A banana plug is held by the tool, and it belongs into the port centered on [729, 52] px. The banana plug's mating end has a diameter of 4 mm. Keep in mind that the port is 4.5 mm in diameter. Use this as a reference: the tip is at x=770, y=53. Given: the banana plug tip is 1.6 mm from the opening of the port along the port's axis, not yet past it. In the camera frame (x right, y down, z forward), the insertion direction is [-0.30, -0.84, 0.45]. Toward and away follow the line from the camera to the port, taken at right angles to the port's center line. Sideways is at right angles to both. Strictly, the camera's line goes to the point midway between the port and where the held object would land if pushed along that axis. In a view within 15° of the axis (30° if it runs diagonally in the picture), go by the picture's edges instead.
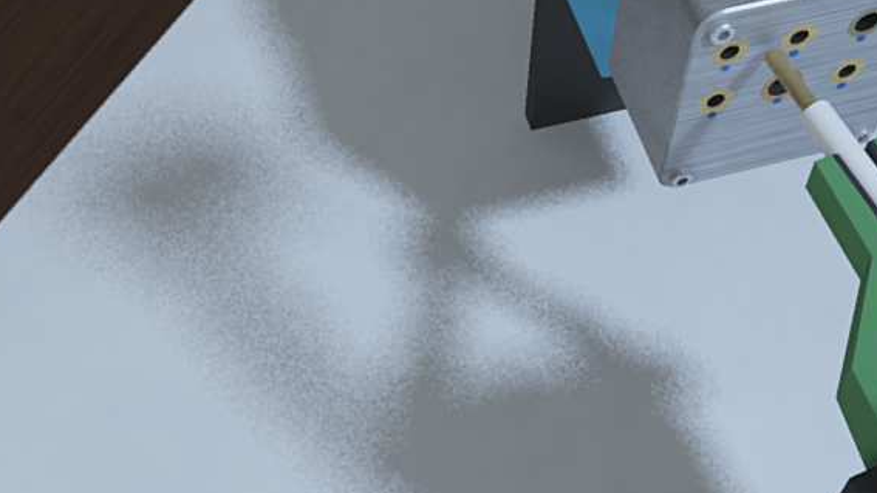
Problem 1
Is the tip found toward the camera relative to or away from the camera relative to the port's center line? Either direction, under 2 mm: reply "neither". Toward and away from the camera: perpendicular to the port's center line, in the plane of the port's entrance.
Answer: away

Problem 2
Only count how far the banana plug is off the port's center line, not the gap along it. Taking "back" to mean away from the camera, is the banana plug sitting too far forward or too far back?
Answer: too far back

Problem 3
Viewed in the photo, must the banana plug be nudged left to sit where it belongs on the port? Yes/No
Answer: Yes

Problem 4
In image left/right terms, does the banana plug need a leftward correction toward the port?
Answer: Yes

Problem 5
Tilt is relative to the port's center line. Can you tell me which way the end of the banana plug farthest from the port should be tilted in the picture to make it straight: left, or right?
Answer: Left

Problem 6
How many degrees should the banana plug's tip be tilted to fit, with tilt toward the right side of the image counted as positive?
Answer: 7°
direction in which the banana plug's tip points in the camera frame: [-0.42, -0.79, 0.45]
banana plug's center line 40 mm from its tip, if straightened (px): x=847, y=199
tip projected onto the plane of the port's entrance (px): x=768, y=48
